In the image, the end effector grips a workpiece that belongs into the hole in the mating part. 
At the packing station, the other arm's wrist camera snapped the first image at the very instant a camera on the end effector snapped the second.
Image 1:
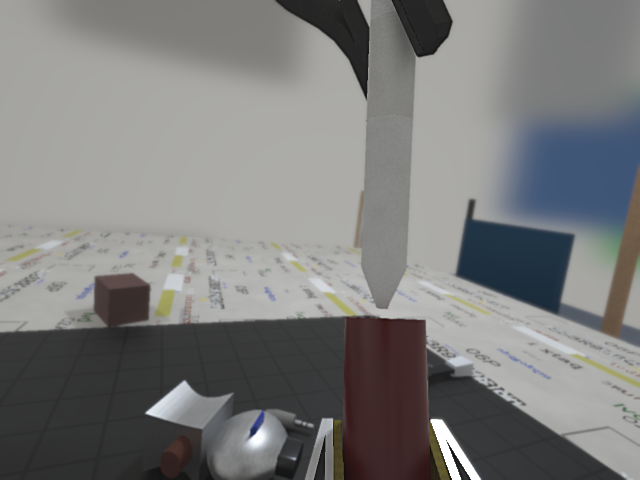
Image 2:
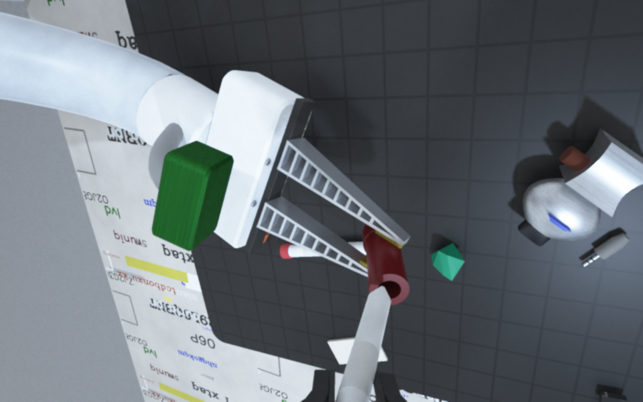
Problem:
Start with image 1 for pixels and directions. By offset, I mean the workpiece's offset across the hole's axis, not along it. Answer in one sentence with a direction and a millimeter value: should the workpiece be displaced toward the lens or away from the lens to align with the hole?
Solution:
It should be displaced 5 mm away from the lens.
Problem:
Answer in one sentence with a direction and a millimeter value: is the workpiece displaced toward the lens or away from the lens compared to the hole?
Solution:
It is displaced 5 mm toward the lens.
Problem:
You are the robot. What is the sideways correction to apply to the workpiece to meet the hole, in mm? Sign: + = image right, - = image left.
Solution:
+1 mm
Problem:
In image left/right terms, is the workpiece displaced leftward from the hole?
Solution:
Yes
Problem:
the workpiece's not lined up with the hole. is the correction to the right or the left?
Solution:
to the right
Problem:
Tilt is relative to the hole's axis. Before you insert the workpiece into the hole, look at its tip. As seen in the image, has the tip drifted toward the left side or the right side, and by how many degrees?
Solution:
The left side, 3 degrees
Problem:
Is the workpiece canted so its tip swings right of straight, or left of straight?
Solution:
Left
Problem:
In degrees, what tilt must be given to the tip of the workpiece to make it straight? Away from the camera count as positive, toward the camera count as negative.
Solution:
-14°
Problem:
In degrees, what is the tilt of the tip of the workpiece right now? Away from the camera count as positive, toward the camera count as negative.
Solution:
+14°
